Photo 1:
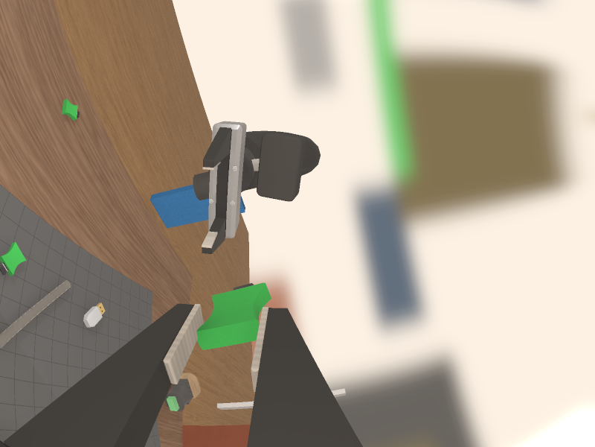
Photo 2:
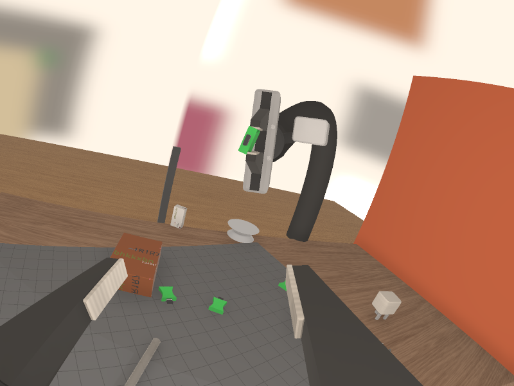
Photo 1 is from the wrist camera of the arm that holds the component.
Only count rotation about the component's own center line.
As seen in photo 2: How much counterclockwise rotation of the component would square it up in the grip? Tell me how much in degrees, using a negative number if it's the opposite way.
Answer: 17
